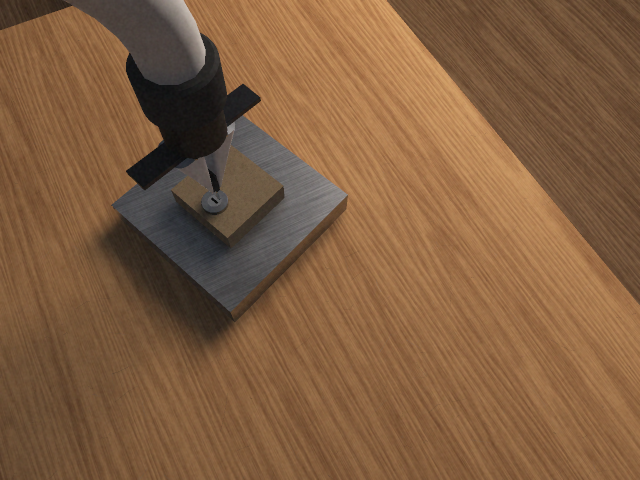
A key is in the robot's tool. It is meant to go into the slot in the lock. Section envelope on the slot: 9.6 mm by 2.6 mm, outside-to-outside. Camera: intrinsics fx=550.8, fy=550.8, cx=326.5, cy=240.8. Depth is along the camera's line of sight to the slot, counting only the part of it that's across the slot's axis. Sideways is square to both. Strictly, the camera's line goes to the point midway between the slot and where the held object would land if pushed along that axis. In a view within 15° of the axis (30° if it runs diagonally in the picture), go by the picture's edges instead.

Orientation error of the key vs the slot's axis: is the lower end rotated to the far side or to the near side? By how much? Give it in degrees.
near side, 3°

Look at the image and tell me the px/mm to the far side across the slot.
0.8

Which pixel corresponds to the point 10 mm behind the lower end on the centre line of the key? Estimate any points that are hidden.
[216, 193]

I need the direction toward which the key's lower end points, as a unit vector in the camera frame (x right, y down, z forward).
[0.09, 0.45, 0.89]

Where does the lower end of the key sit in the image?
[218, 198]

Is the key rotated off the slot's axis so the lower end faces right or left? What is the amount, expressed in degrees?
right, 5°

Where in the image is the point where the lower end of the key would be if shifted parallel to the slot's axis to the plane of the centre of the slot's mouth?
[219, 201]

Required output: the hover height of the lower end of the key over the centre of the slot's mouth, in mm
6.3 mm

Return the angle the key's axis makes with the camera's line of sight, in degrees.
35°

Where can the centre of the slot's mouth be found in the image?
[214, 200]

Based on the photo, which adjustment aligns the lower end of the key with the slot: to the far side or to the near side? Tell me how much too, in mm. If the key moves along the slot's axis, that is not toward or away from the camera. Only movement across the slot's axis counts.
far side, 2.8 mm

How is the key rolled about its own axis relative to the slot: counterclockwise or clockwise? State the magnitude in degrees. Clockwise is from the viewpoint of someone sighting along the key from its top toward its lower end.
Can't tell exactly from this view: probably between 7° clockwise and 27° counterclockwise. A closer look or another angle would help.
